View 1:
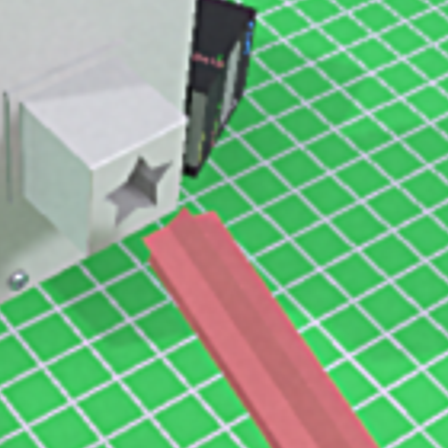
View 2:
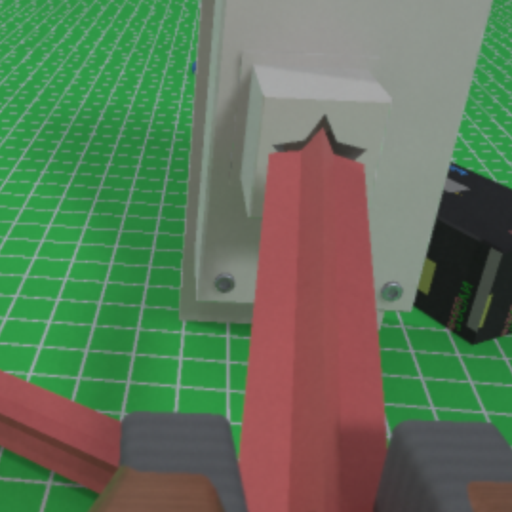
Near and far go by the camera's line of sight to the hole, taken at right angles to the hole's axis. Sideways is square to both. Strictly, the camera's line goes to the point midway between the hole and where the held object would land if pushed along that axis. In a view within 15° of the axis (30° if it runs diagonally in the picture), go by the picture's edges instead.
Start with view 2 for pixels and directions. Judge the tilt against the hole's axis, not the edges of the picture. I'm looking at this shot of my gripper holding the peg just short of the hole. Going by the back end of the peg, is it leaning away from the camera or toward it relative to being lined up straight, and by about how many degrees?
Away from the camera, 5.3°
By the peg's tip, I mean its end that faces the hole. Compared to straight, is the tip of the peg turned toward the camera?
Yes
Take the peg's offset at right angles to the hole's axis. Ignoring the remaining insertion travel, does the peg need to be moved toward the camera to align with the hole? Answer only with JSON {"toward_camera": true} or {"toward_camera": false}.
{"toward_camera": false}
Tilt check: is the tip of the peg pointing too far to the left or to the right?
right
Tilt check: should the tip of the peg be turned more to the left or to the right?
left
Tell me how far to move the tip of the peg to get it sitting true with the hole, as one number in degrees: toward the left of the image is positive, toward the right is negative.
11.2°
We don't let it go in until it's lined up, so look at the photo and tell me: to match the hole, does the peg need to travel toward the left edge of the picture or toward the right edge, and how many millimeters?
Toward the right edge, 1.1 mm
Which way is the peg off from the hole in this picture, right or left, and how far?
Left, 1.1 mm
